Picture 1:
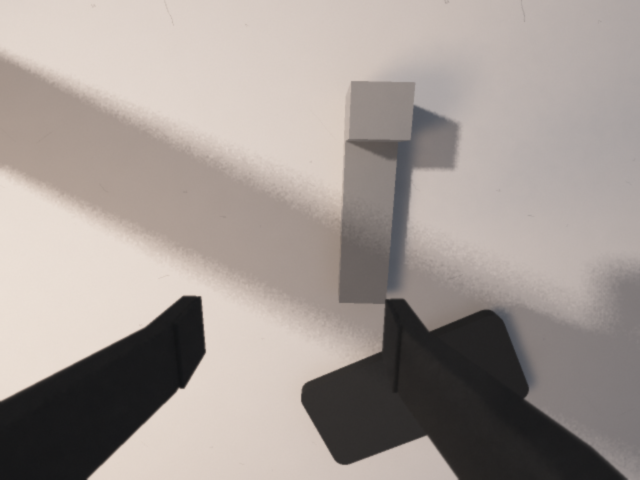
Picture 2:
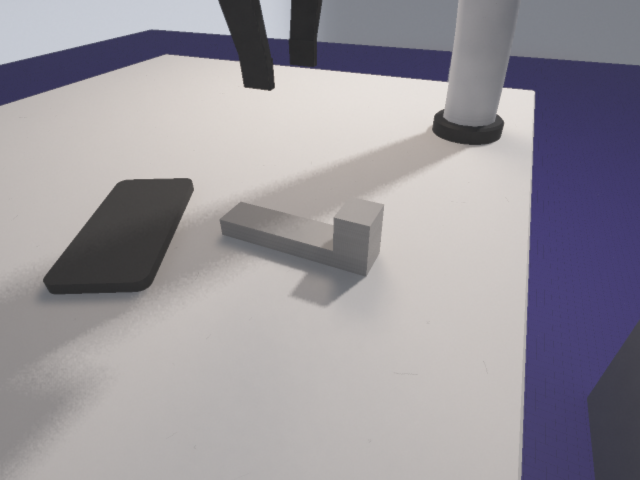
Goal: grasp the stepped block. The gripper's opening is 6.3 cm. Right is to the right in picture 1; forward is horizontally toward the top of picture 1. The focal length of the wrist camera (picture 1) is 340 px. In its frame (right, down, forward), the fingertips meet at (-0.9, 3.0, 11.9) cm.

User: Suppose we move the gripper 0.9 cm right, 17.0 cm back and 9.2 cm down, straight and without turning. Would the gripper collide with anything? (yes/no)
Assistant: no

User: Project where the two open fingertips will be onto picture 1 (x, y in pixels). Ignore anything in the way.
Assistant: (277, 473) and (363, 475)

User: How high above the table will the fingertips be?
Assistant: 3.5 cm

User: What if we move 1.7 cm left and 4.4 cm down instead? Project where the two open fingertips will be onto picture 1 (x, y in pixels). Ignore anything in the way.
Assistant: (201, 280) and (332, 282)

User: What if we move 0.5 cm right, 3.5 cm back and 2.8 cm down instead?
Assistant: (242, 365) and (380, 368)

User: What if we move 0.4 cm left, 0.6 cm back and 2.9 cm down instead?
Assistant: (218, 305) and (362, 307)

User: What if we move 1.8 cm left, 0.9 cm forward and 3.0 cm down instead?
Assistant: (184, 271) and (331, 273)

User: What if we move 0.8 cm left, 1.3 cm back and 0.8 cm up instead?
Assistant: (174, 371) and (360, 375)

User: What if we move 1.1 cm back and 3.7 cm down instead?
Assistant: (233, 307) and (368, 309)

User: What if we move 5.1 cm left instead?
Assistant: (62, 323) and (239, 326)
